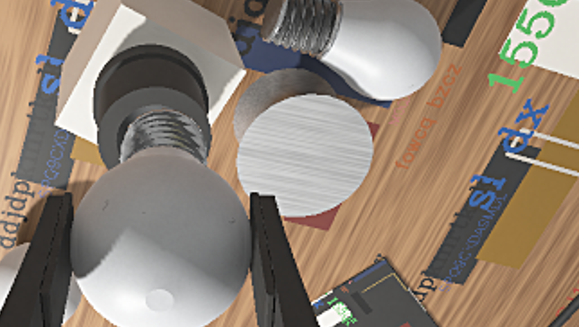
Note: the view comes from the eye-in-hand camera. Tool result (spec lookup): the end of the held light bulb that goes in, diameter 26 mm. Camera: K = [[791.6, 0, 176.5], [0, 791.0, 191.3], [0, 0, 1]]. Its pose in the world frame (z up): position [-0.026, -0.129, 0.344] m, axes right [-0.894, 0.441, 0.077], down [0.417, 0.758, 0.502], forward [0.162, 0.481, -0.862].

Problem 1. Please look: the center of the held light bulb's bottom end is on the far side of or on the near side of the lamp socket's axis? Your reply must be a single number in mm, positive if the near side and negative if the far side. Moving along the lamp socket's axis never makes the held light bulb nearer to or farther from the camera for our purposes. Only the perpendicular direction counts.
12

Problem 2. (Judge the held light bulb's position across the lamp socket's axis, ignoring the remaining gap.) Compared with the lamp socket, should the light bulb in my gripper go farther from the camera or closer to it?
It should go farther from the camera.

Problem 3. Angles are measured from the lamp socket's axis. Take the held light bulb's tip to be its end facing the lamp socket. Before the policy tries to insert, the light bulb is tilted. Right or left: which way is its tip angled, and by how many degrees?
Right, 4 degrees

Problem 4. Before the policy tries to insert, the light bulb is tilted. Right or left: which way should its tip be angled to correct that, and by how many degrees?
Left, 4 degrees

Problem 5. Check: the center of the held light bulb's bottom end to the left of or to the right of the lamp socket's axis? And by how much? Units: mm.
right, 3 mm

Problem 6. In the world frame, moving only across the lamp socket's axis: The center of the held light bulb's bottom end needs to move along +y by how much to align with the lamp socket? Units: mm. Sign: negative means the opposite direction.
10

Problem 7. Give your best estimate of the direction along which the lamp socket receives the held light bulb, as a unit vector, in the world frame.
[0.00, 0.00, -1.00]

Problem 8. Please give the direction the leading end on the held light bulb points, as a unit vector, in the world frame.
[-0.07, 0.03, -1.00]

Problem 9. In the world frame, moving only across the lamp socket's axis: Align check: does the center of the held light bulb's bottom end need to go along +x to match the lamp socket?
yes

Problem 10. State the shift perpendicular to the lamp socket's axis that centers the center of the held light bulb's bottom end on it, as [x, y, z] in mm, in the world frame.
[6.7, 10.1, 0.0]
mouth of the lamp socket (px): [154, 140]
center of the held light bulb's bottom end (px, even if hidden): [164, 145]
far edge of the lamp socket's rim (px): [159, 173]
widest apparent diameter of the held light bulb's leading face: 76 px
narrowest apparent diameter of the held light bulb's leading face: 68 px
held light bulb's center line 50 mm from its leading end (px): [161, 234]
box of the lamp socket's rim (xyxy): [116, 105, 192, 173]
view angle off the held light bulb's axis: 27°
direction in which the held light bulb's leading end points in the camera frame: [0.00, -0.50, 0.86]
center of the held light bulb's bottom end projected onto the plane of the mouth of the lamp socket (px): [159, 108]
